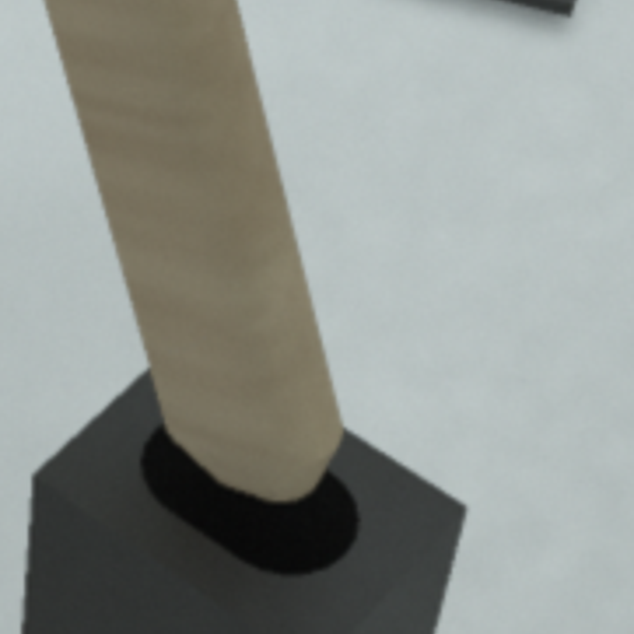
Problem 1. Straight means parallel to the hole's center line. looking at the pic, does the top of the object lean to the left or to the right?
left

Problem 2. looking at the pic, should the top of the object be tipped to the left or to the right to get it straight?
right

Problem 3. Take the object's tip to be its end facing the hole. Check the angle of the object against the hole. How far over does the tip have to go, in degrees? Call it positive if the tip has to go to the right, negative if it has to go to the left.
-19°

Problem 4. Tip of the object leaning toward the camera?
Yes

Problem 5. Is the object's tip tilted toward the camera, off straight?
Yes.

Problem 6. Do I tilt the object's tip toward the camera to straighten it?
No.

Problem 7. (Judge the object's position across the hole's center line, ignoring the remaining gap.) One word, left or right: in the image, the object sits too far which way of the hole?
right

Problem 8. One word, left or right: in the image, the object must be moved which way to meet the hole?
left
